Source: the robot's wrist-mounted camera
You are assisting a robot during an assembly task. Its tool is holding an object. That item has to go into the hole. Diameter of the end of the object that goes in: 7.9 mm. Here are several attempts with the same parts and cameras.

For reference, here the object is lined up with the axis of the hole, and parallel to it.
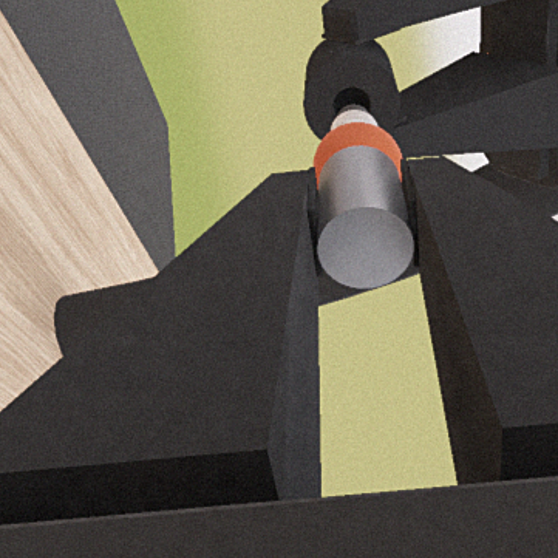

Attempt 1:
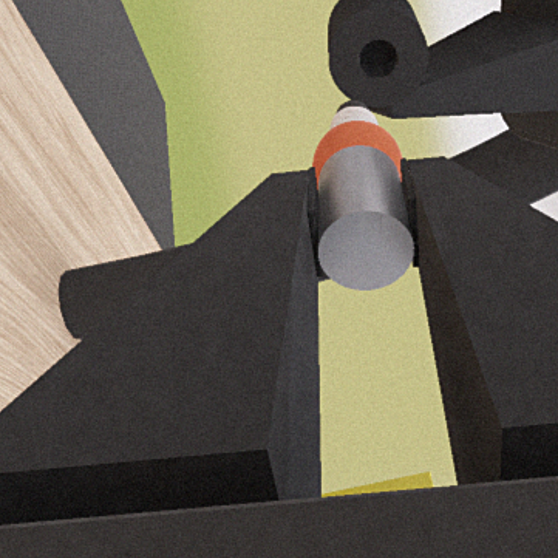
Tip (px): [352, 115]

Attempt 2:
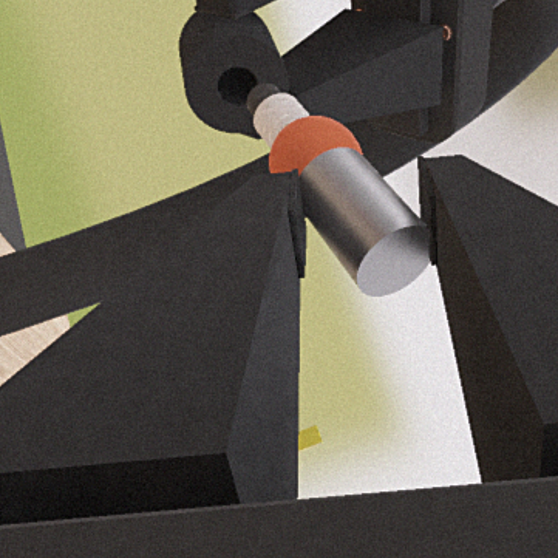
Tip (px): [262, 98]

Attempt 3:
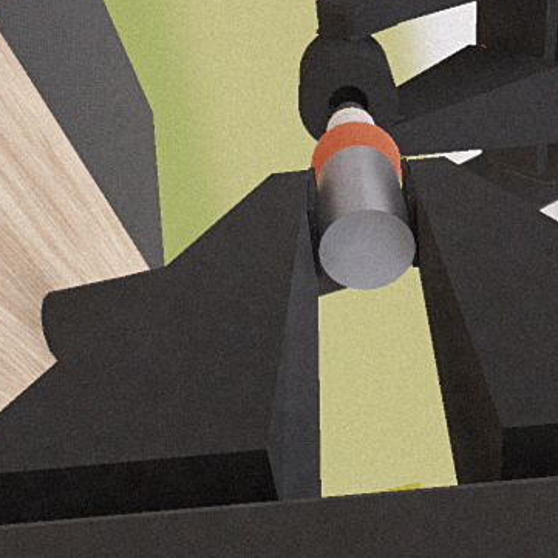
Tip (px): [349, 117]

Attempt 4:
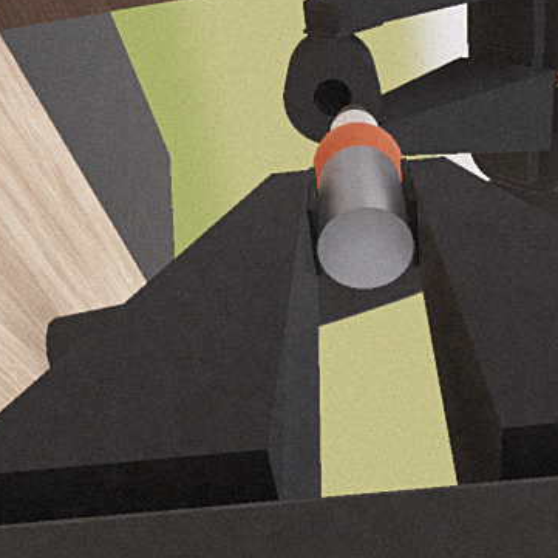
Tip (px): [353, 120]

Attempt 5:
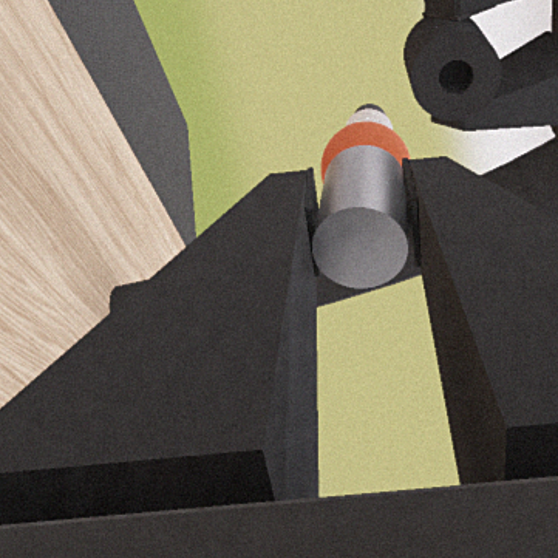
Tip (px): [369, 119]

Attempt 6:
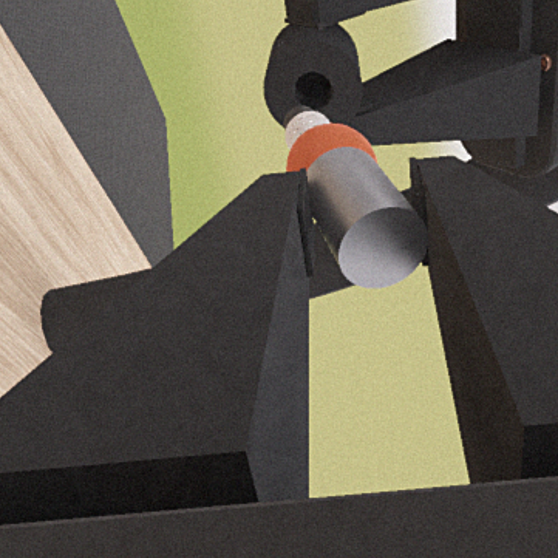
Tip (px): [300, 121]

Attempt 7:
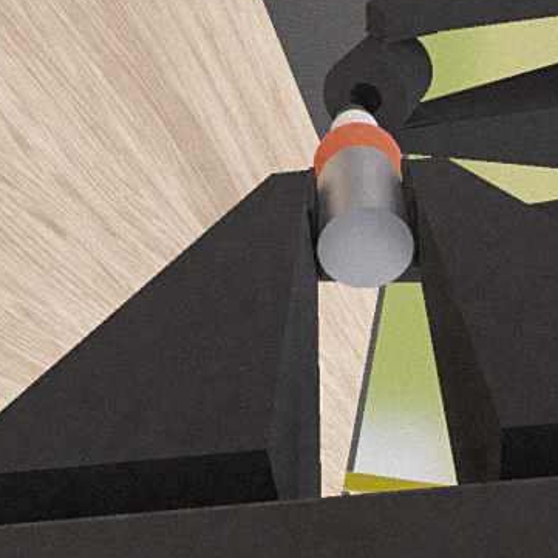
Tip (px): [353, 120]
